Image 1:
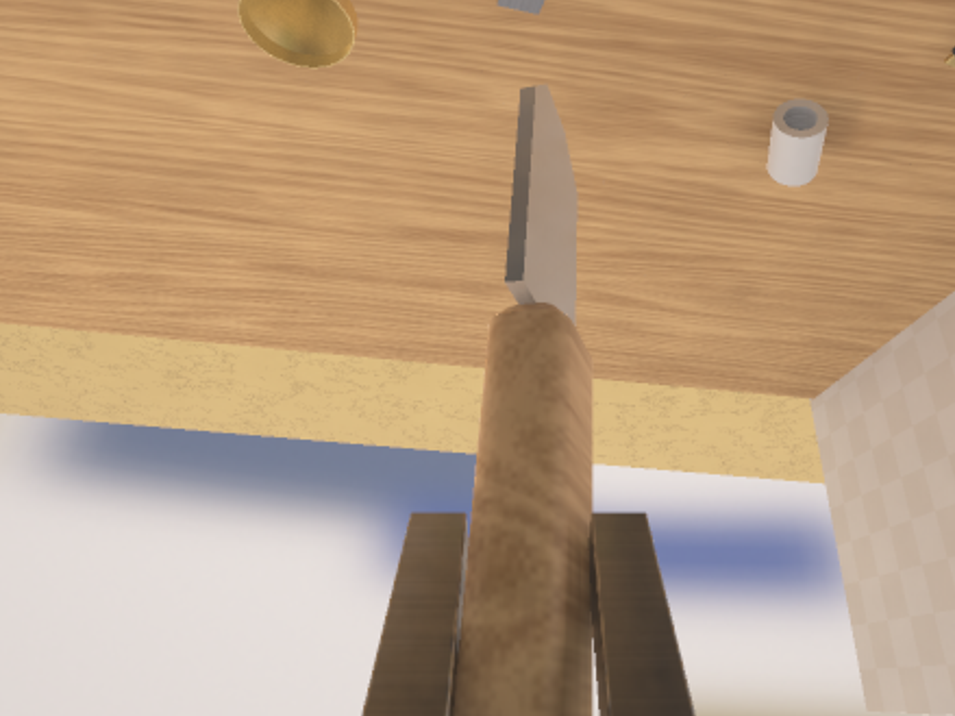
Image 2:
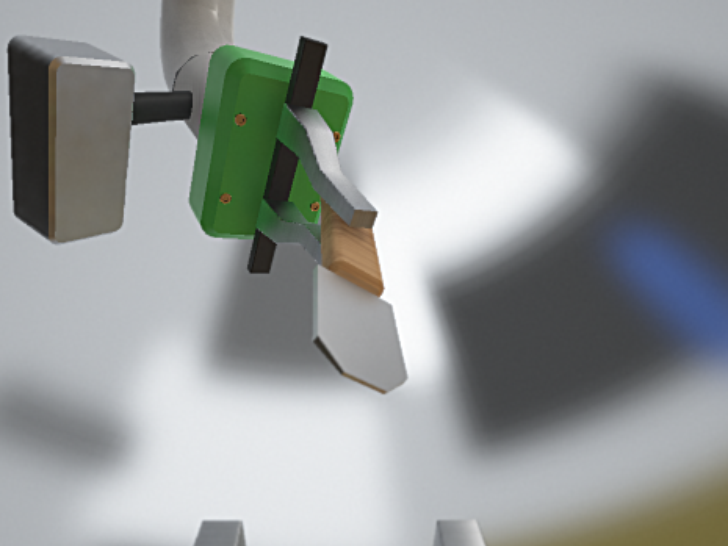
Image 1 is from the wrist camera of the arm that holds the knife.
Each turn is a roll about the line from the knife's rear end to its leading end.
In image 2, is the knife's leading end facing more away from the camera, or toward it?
toward
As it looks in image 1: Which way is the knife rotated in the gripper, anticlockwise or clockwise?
anticlockwise
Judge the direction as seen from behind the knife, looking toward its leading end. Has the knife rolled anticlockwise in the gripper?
yes
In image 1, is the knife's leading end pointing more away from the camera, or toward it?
away
